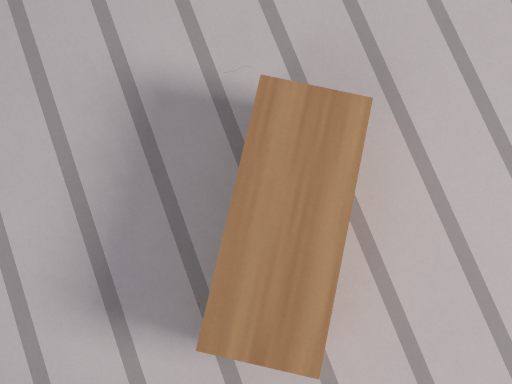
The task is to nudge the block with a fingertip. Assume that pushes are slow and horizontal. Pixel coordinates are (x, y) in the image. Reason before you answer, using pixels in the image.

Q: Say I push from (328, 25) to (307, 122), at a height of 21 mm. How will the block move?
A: Center of mass: (285, 224)
The line of the push goes through the center of mass.
That leaves almost no lever to turn it.
Answer: It slides along with almost no turn.
